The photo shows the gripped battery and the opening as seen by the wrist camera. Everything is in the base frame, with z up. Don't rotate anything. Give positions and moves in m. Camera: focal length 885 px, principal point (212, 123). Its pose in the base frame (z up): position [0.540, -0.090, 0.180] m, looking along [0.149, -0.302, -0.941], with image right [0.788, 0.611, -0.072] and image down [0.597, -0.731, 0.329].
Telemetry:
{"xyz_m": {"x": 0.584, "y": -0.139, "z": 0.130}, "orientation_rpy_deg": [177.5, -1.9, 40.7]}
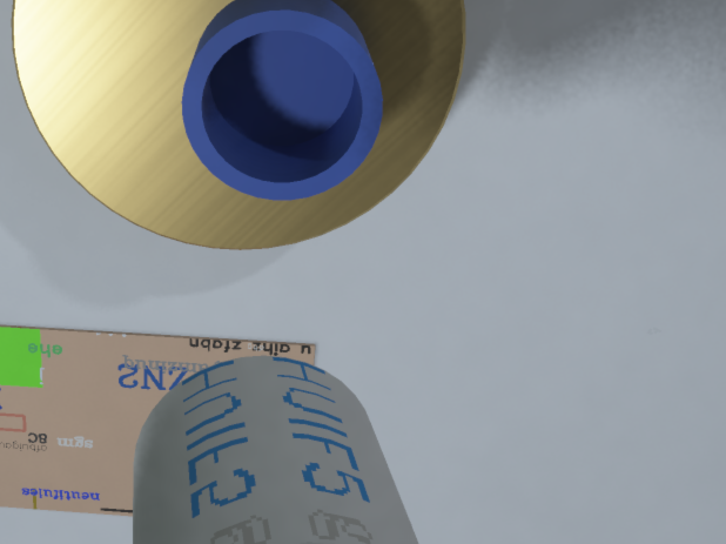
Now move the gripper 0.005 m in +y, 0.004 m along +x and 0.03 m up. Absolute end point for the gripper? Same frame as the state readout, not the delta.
{"x": 0.588, "y": -0.134, "z": 0.160}
